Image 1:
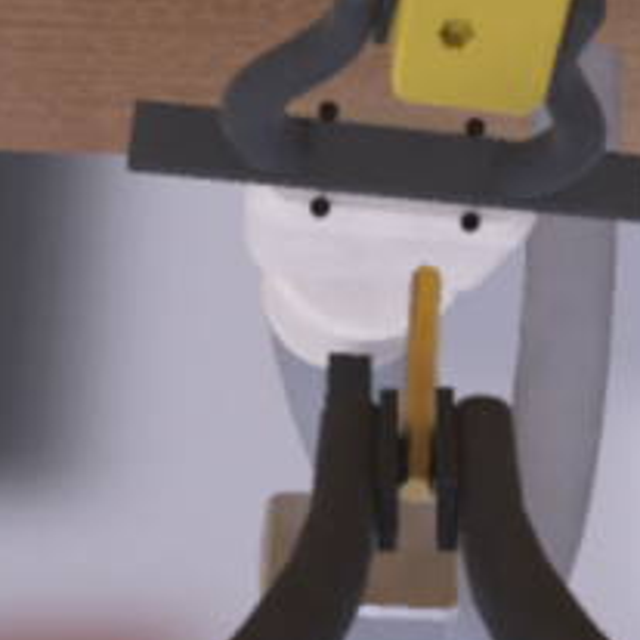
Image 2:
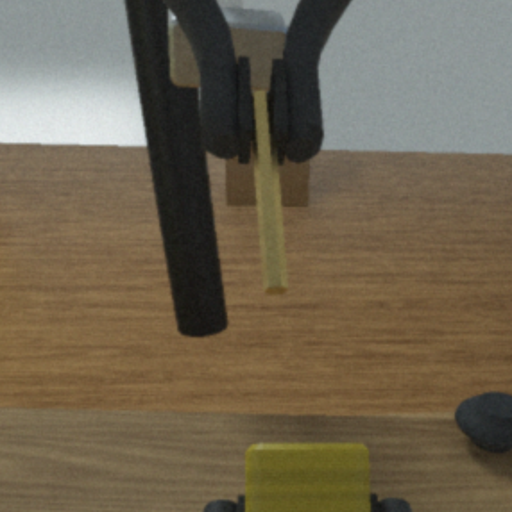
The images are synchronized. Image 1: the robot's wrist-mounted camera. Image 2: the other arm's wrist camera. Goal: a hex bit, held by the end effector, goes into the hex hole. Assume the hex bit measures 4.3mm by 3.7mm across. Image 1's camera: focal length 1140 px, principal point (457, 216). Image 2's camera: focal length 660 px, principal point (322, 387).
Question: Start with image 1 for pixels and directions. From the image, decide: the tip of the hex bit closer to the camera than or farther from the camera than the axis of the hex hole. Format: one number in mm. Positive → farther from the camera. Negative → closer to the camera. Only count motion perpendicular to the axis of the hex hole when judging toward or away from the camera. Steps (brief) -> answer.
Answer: Image 1: tip at (426, 274), hex hole at (456, 35)
Image 2: tip at (276, 291), hex hole at (289, 448)
Let g be the gap along the axis, d the offset away from image 1's camera, and s the offset to the right in image 1
s ≈ -7.2 mm
In image 1 it looks 31.4 mm out along the axis: 0.48 g + 0.87 d + 0.04 s = 31.4
In image 2 it looks 26.9 mm out along the axis: 1.0 g + 0.08 d - 0.02 s = 26.9
Solving: g = 24.9 mm, d = 22.7 mm
Answer: +22.7
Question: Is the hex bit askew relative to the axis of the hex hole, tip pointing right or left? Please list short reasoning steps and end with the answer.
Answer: Tip at (426, 274)
30 mm back along its center line: (417, 439)
If it were straight, that would be at (437, 444)
The difference has a component of 19.1 px left
At about 8.67 px/mm, that's 19.1 / 8.67 = 2.2 mm
Its rear end leans asin(2.2 / 30) = 4° that way, so its tip points right
Answer: right
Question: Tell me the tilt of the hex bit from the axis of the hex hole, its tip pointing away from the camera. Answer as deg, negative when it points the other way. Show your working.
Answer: If it were straight, the hex bit would be seen about 41° from end-on
It's seen about 39° from end-on
Its rear end leans 41 - 39 = 2° closer to the camera, so its tip points farther from the camera
Answer: +2
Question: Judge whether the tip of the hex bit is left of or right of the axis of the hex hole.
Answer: left
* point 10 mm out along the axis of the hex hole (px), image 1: (461, 71)
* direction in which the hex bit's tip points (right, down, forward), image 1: [0.01, -0.59, 0.81]
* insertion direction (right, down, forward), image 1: [-0.06, -0.61, 0.79]
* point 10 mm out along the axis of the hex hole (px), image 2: (289, 399)
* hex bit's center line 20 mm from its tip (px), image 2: (267, 184)
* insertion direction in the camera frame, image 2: [0.01, 0.98, -0.18]
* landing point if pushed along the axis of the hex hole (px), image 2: (275, 436)
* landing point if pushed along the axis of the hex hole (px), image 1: (419, 168)
